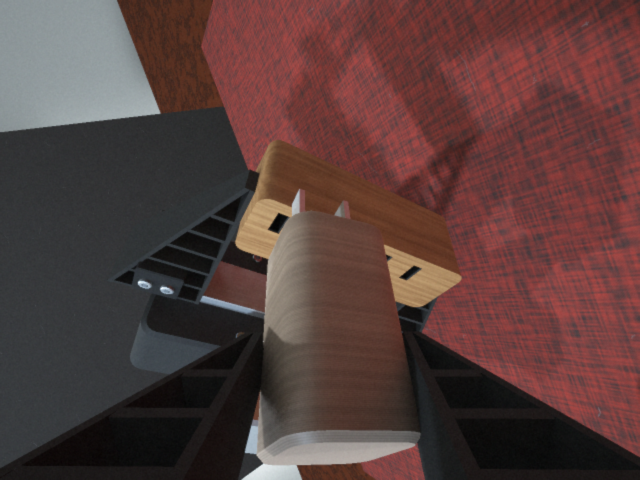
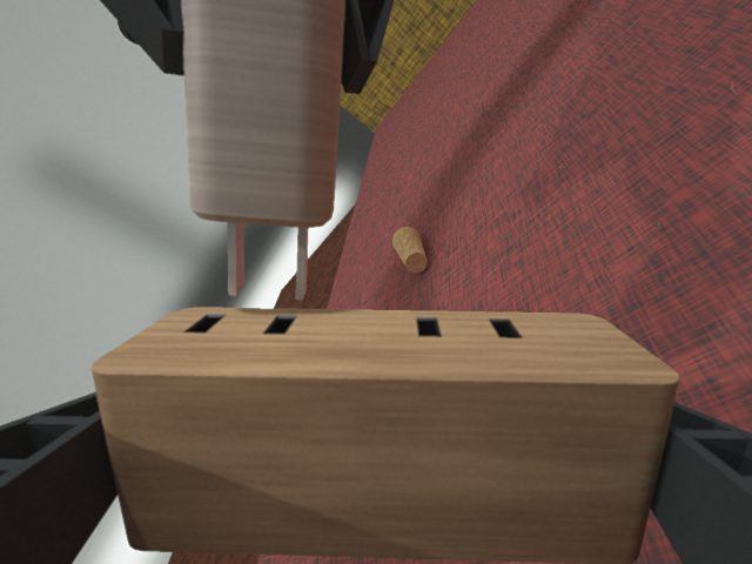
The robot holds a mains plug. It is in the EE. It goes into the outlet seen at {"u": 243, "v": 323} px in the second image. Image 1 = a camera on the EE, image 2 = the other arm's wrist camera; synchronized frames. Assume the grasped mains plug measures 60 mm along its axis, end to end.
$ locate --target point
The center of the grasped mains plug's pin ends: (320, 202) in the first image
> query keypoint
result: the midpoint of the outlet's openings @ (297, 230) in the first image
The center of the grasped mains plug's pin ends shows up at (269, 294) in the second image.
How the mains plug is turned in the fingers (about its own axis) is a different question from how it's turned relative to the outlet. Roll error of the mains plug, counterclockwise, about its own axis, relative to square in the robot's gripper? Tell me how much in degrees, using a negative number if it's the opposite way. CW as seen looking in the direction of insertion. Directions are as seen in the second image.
-24
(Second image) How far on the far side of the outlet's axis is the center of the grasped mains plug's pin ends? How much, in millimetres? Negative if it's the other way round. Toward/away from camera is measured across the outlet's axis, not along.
14
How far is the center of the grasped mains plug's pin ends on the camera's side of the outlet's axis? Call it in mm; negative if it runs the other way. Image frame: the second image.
-14
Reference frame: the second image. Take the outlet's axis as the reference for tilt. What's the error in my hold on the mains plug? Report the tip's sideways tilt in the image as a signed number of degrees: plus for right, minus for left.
-5°
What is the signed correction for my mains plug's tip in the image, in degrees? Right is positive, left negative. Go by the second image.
5°
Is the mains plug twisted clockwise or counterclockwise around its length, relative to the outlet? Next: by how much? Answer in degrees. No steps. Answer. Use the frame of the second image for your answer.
7° counterclockwise
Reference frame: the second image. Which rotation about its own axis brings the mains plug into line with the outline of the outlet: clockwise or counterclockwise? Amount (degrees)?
7° clockwise
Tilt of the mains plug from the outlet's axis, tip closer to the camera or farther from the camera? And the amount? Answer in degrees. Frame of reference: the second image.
2° farther
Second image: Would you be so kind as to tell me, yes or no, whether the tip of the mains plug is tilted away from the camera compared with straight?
Yes
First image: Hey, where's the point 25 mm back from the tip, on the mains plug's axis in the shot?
(324, 278)
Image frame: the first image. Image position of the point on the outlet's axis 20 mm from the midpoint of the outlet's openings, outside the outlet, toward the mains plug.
(292, 285)
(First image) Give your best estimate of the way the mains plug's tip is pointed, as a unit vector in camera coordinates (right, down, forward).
[-0.06, -0.78, 0.62]
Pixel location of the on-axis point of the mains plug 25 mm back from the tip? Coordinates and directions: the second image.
(270, 165)
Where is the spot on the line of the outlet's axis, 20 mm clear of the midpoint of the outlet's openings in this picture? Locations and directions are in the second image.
(232, 203)
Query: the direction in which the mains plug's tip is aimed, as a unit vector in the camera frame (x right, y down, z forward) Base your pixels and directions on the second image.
[-0.09, 0.96, 0.27]
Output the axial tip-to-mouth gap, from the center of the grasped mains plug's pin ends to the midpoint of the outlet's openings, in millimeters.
1
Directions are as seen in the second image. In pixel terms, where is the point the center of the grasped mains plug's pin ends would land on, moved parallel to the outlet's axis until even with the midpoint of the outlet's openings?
(269, 297)
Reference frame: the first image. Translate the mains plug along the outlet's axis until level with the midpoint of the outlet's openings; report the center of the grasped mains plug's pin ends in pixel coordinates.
(320, 200)
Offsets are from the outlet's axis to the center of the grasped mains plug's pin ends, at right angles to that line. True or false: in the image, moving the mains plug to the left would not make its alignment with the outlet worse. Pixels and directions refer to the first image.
True
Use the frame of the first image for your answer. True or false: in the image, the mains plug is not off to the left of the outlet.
True
